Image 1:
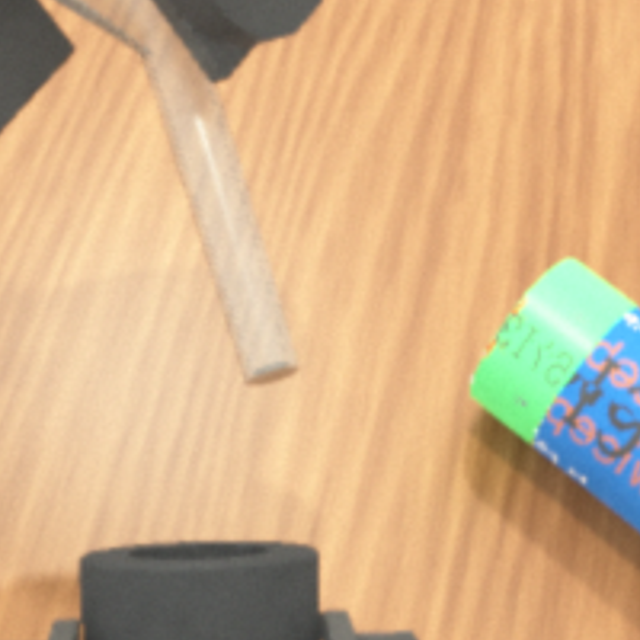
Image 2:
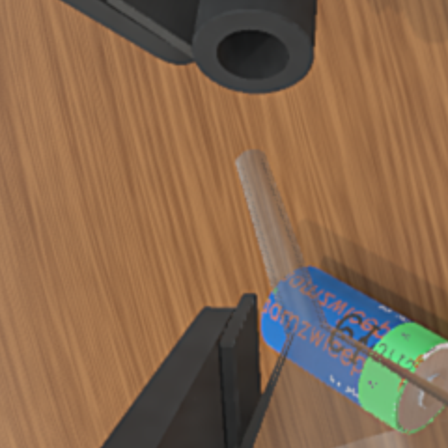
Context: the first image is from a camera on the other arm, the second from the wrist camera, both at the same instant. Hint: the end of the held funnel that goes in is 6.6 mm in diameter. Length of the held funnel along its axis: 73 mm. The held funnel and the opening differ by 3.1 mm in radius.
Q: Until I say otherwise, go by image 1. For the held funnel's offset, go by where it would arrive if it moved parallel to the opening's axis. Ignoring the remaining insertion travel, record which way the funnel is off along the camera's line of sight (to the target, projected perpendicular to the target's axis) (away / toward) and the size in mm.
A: Away, 6.6 mm
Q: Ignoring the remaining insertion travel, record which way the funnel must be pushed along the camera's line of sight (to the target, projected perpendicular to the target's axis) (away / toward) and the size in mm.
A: Toward, 6.6 mm
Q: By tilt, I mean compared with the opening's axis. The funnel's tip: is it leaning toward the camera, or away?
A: toward
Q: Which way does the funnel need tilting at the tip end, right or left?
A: Left
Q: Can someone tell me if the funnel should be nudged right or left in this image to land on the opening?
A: It should be nudged left.
